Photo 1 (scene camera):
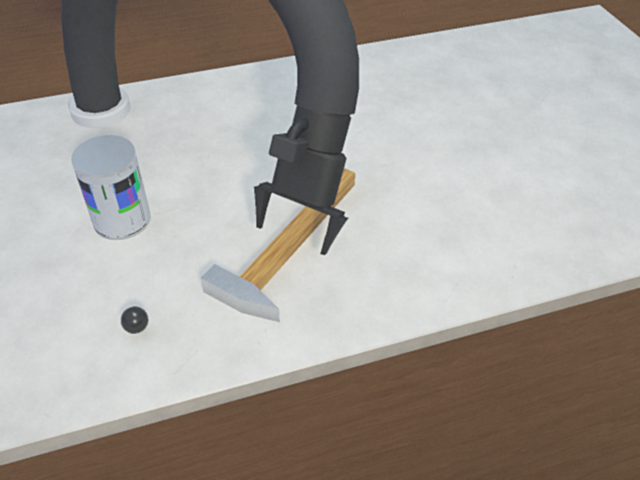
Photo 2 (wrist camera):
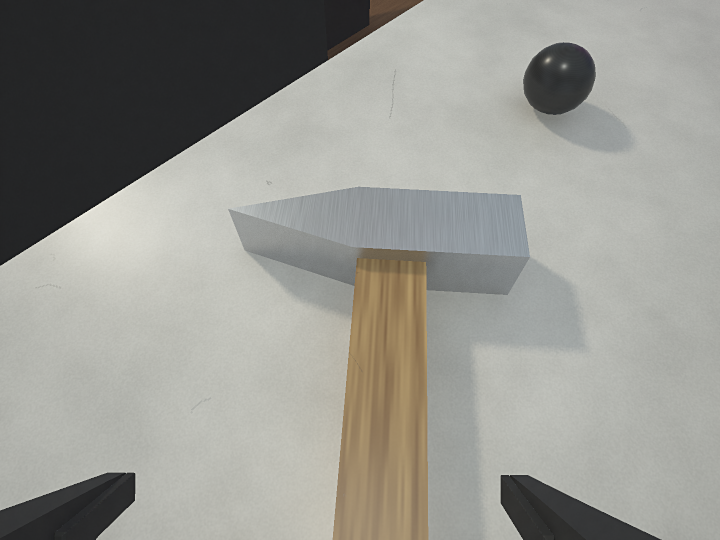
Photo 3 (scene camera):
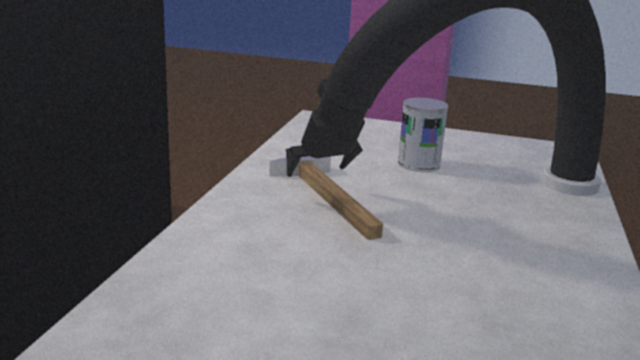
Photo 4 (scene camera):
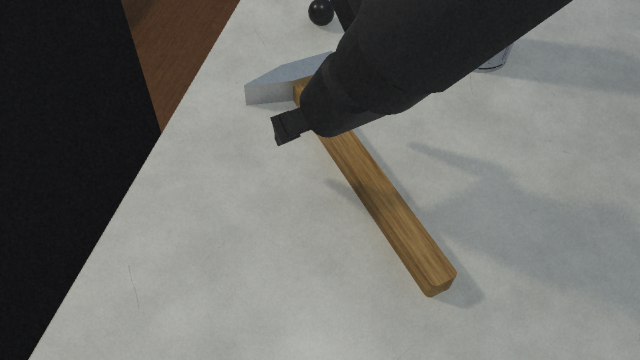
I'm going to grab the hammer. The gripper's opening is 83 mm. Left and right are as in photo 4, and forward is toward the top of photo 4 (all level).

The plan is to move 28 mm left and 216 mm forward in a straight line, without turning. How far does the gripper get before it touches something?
All the way
